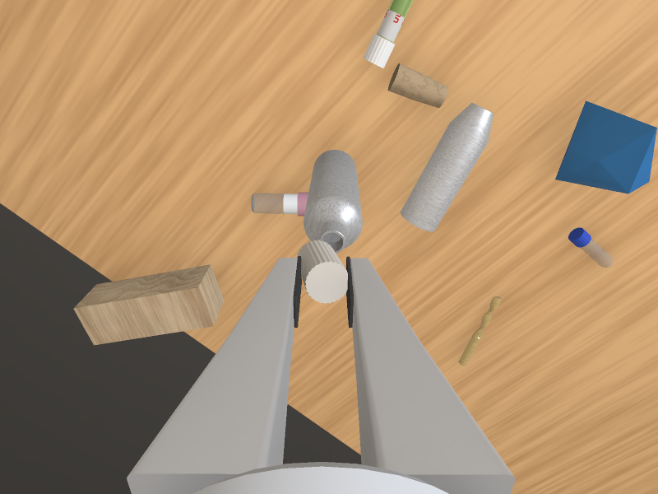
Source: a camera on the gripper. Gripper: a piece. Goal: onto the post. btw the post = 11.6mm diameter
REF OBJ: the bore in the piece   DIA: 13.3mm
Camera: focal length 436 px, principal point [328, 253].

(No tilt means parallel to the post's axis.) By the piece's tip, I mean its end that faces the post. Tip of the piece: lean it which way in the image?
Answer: Right
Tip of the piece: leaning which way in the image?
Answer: Left
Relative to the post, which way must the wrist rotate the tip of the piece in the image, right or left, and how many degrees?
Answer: Right, 11 degrees
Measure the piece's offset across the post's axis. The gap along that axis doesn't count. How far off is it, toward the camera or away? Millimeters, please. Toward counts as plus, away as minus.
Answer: -5.2 mm
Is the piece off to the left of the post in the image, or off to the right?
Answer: It's off to the left.
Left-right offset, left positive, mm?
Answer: 6.6 mm
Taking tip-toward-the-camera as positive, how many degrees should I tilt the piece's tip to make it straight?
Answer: 9 degrees
